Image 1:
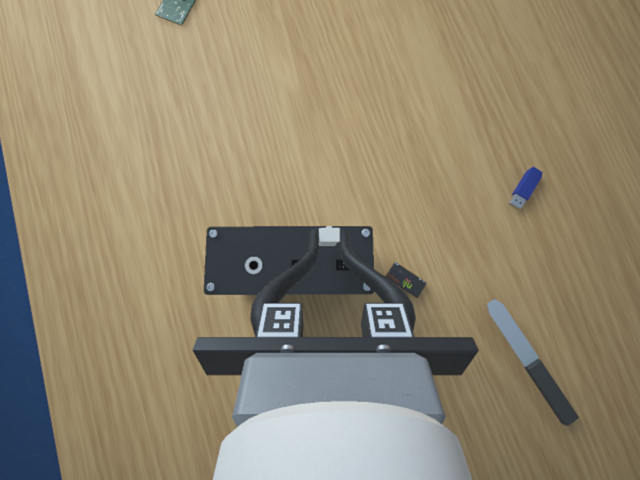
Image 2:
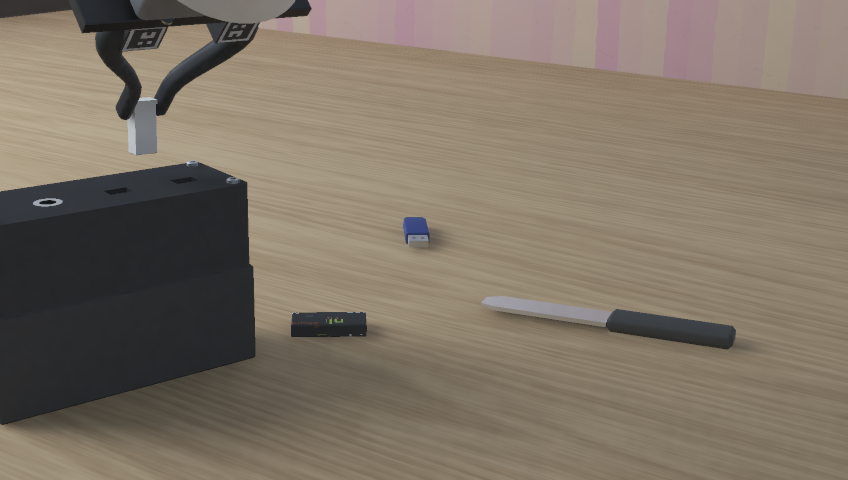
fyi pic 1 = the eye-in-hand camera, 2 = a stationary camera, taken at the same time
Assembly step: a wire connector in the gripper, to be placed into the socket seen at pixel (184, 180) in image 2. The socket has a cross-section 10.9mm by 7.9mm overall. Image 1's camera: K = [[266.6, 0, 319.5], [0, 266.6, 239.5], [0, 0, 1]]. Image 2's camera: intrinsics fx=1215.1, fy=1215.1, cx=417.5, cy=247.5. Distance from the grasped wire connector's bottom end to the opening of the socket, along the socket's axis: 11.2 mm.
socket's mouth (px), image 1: (343, 264)
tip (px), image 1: (326, 240)
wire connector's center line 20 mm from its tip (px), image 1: (328, 236)
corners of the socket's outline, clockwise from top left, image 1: (335, 259), (351, 259), (351, 270), (336, 270)
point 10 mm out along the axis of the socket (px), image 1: (344, 264)
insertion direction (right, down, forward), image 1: [0.00, 0.13, 0.99]
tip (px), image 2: (142, 152)
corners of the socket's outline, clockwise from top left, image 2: (169, 180), (191, 176), (199, 180), (177, 184)
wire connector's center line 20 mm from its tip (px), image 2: (141, 109)
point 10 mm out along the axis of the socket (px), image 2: (183, 159)
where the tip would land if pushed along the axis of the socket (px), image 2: (144, 176)
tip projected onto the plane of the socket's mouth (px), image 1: (326, 242)
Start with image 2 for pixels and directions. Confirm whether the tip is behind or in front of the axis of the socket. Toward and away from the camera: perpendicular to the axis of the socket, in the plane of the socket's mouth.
behind
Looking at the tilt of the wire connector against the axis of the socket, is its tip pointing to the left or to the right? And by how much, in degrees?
left, 1 deg
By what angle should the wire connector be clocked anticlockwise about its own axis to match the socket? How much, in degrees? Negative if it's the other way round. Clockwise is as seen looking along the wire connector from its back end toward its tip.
-1
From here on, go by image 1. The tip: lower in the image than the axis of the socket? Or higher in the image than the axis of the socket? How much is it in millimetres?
higher, 16.1 mm
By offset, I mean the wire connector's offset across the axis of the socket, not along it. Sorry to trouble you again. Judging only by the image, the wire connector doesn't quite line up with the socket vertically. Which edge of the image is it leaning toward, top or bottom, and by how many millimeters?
Top, 16.1 mm
